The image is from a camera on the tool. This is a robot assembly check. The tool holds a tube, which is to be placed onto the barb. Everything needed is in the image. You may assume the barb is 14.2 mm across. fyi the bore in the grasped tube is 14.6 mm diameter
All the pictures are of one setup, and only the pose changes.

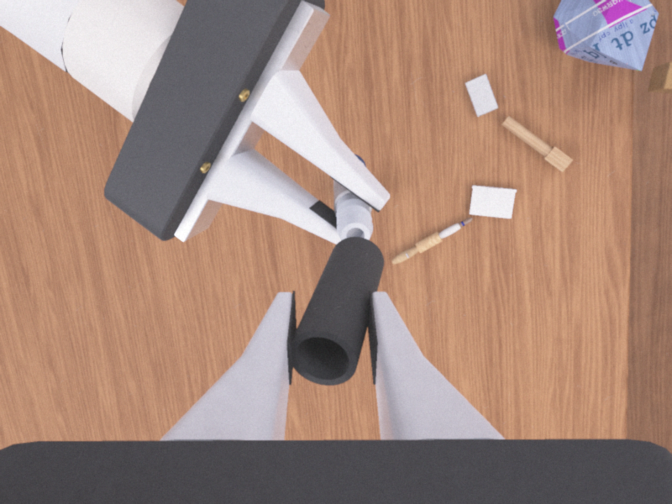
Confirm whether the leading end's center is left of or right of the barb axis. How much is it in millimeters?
0.0 mm
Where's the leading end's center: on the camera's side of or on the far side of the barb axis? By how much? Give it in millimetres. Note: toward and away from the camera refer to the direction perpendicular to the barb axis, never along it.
0.0 mm
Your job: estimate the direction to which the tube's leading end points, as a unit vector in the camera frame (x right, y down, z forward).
[0.22, -0.49, 0.84]
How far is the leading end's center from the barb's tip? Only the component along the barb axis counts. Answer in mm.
18.4 mm

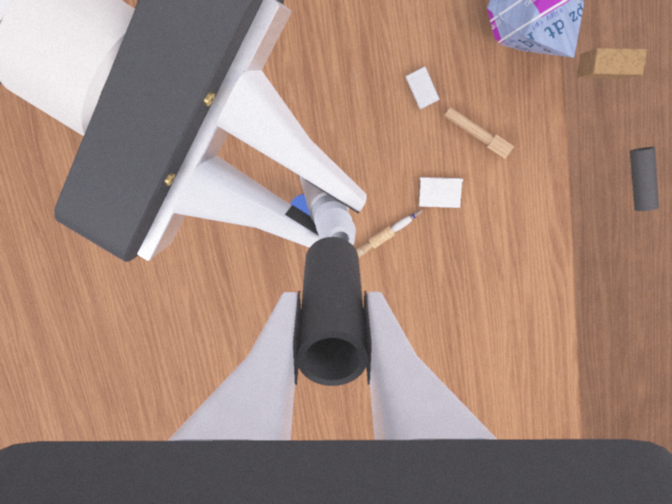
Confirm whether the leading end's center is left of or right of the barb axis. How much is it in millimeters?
4.9 mm left
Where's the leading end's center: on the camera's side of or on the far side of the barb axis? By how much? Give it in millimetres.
1.3 mm to the far side
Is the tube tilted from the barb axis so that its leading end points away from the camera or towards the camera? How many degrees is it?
3° away
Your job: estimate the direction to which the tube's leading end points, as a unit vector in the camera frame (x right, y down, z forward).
[0.00, -0.50, 0.87]
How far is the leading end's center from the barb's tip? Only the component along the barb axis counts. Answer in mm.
9.4 mm
